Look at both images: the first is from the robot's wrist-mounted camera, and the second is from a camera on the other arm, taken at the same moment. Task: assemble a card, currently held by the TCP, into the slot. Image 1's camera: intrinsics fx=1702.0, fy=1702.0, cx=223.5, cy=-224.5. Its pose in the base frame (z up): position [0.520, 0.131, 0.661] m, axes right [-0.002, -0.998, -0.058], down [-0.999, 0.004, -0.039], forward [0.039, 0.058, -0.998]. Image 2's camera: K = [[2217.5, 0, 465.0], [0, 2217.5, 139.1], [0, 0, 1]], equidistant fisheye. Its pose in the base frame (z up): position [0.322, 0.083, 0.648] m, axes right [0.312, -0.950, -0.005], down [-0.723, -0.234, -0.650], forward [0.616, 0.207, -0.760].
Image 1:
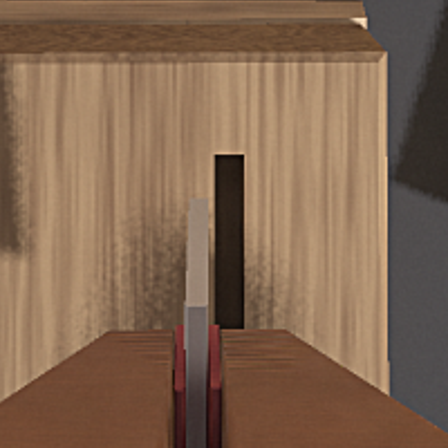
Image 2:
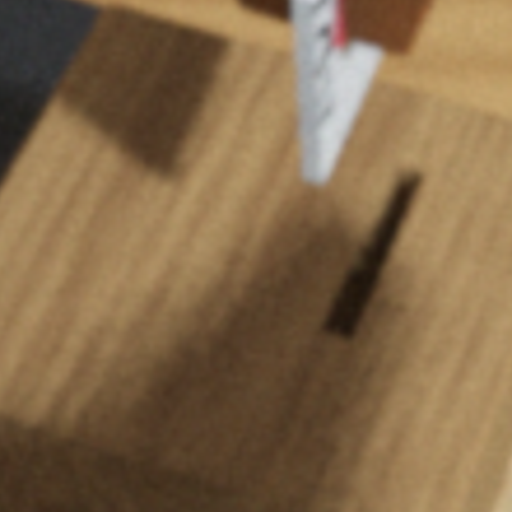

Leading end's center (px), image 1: [198, 303]
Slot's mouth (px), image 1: [228, 258]
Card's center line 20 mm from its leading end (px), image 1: [197, 378]
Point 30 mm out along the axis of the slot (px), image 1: [234, 325]
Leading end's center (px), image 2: [352, 94]
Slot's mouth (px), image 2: [374, 249]
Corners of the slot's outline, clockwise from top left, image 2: [395, 163], [426, 172], [352, 340], [320, 330]
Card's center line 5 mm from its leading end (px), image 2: [351, 67]
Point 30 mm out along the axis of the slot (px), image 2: [384, 80]
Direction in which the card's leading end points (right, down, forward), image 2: [-0.03, 0.56, 0.83]
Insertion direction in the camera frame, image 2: [-0.07, 0.63, 0.77]
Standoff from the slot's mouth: 25.0 mm
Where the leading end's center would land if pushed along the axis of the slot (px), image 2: [347, 233]
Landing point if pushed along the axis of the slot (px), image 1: [198, 249]
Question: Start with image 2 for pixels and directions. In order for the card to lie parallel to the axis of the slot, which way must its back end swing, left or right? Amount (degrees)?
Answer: 2° right
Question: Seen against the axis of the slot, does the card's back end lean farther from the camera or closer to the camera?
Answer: Closer
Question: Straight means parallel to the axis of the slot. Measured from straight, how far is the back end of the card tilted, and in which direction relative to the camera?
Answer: 5°, toward the camera
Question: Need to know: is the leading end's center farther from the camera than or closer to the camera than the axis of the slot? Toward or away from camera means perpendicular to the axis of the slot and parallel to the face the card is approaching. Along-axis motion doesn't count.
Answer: Farther
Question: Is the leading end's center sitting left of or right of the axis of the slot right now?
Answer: Left
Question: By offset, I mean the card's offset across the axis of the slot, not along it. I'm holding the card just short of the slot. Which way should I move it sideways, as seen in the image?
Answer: Right.
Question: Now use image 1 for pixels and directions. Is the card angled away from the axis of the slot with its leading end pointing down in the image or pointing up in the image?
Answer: Up
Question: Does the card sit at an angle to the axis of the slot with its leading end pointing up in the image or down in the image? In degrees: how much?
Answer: 6° up
